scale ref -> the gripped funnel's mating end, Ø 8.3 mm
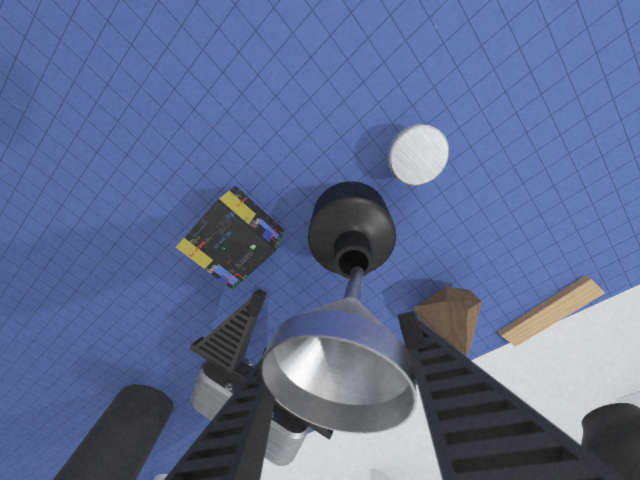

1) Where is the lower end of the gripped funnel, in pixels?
(357, 271)
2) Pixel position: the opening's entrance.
(353, 263)
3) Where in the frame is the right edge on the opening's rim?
(368, 261)
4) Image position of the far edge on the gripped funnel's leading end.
(357, 276)
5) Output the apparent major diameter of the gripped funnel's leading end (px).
13 px
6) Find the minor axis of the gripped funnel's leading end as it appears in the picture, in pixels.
10 px
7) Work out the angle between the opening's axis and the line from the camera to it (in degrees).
32.1°
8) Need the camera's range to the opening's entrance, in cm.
14.4 cm
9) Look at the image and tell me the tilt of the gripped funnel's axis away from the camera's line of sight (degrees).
36.7°
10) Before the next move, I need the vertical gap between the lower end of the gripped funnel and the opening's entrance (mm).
1 mm
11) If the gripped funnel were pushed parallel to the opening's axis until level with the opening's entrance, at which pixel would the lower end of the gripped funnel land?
(357, 270)
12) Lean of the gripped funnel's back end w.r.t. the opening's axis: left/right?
left
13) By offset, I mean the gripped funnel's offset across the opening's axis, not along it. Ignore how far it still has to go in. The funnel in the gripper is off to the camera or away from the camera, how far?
Away from the camera, 5 mm.
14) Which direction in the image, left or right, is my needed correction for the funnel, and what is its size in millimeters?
Left, 2 mm
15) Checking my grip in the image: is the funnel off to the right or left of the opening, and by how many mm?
Right, 2 mm
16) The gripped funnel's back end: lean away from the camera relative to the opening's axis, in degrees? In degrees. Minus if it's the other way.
+1.7
